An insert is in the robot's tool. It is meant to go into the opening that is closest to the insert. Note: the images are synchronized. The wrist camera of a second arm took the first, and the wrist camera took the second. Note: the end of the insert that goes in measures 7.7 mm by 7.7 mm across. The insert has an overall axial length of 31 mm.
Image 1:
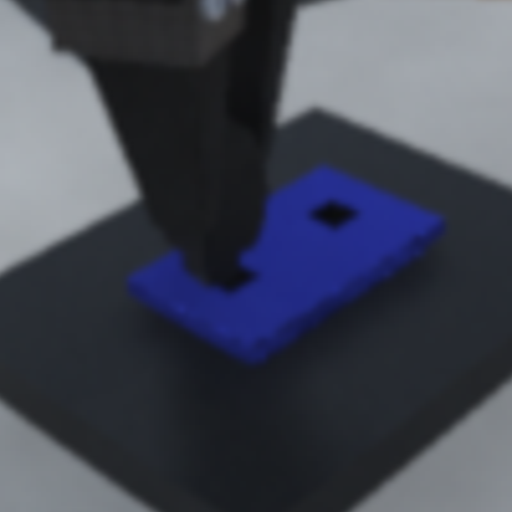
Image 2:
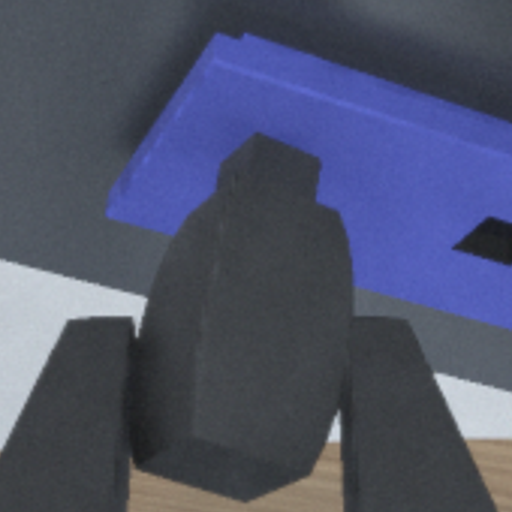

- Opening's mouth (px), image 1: (230, 276)
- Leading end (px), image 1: (211, 271)
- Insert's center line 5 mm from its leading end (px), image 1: (210, 250)
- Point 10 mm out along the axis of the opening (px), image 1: (227, 230)
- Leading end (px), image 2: (270, 159)
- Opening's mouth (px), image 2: (272, 172)
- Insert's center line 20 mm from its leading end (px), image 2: (240, 348)
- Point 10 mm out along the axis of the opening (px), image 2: (266, 258)
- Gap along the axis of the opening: 0.6 mm
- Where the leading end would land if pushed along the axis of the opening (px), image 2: (270, 153)
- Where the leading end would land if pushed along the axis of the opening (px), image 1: (211, 274)
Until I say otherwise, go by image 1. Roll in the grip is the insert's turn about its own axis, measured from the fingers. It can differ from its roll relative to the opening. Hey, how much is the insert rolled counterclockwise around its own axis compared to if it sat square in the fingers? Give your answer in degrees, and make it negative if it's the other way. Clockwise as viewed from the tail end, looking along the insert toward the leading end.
-27
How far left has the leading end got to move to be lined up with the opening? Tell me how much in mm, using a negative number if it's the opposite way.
-3.3
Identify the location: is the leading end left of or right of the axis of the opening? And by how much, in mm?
3.3 mm left
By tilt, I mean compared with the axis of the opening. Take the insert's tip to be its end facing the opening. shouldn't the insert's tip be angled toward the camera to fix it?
yes
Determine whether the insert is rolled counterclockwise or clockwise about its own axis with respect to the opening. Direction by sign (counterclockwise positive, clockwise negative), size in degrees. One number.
-5
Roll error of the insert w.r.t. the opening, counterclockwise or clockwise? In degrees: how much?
5° clockwise
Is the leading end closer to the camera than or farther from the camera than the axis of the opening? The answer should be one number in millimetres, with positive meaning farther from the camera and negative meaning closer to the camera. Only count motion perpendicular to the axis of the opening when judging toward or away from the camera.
+1.2
